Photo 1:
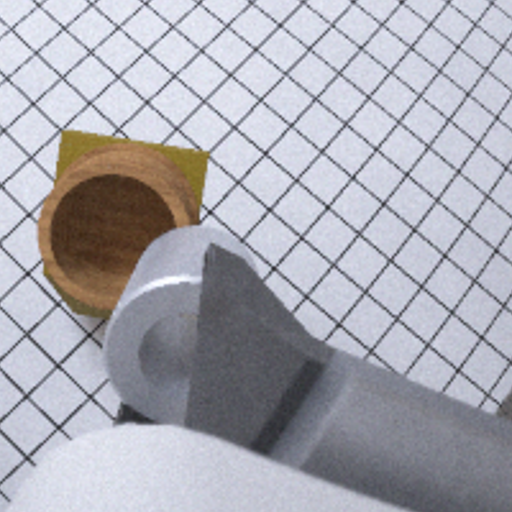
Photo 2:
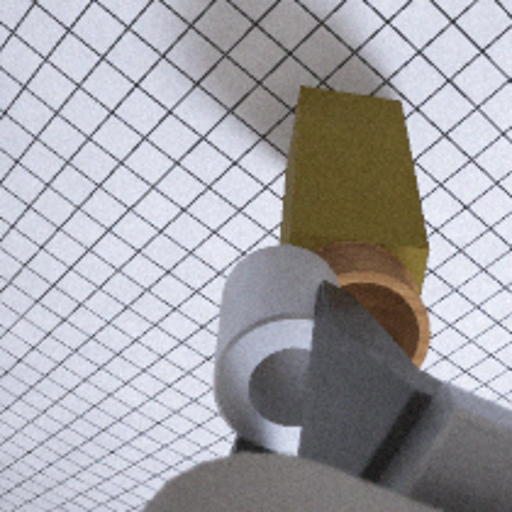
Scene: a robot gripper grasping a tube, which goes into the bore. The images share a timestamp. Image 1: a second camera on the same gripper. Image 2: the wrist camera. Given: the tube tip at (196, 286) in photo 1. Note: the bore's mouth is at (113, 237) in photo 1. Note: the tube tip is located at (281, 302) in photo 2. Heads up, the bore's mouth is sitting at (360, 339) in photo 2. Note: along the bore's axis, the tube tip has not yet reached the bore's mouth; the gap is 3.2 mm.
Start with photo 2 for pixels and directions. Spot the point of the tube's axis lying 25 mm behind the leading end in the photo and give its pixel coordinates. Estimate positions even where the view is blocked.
(286, 333)
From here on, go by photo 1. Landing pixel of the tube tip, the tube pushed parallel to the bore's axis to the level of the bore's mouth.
(196, 283)
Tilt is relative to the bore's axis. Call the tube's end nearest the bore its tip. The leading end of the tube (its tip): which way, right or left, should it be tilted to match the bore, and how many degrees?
Left, 2°
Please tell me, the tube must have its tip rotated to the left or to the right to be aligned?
To the left.
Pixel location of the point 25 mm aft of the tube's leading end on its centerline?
(192, 311)
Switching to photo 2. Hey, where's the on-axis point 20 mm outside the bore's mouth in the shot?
(368, 363)
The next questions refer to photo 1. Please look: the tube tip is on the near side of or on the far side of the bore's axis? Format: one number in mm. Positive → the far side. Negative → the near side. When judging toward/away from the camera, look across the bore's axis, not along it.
7.8
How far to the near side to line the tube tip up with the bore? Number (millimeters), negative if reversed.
7.8
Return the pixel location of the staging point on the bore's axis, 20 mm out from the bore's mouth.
(104, 254)
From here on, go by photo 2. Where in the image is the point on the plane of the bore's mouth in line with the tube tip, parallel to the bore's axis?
(281, 299)
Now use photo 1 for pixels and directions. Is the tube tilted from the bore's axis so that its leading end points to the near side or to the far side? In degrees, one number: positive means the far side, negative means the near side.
1
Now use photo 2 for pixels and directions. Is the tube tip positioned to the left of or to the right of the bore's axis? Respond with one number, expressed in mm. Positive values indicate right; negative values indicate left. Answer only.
-21.5
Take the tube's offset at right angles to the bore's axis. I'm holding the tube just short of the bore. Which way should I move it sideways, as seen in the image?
Right.
